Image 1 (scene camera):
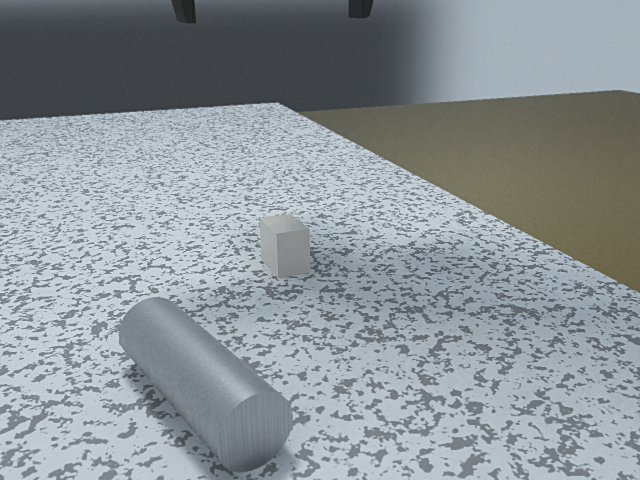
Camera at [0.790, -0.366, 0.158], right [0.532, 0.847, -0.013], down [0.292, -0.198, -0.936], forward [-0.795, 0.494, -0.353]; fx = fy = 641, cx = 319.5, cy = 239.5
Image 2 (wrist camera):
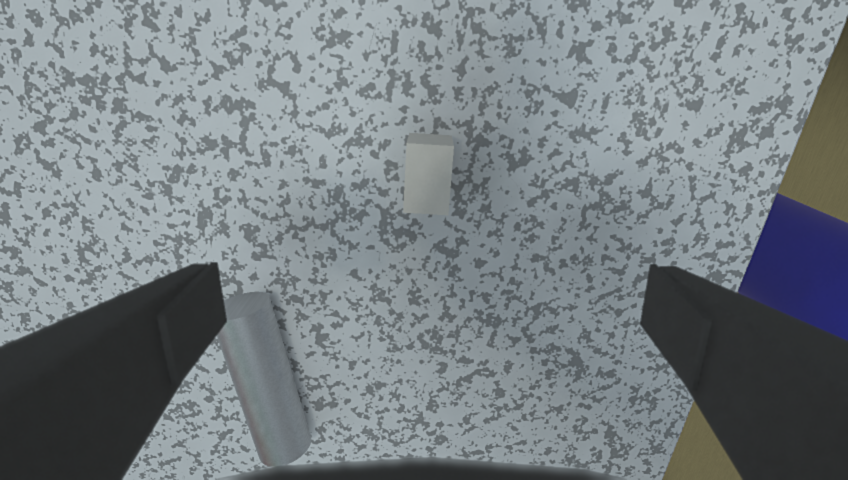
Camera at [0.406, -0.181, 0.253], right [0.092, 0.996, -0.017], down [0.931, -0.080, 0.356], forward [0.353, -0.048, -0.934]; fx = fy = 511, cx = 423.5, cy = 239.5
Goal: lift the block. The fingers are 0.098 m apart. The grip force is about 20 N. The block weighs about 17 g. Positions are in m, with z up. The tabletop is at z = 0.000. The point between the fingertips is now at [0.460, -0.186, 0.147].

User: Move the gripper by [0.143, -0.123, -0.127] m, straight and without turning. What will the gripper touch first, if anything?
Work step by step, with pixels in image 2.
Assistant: Path of the gripper's tip: [432, 293] to [241, 430]
Height above the table: 0.147 m to 0.019 m
Nothing is in the way.
Answer: Nothing

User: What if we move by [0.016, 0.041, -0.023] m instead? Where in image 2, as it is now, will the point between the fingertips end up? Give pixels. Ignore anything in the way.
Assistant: [583, 296]

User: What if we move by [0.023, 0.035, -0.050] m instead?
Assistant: [540, 279]

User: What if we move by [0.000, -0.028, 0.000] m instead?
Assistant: [313, 302]

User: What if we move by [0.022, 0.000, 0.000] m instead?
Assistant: [439, 372]

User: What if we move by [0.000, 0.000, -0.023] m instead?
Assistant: [432, 255]

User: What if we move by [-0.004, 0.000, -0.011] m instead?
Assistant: [430, 258]

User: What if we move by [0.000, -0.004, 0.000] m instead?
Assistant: [415, 294]
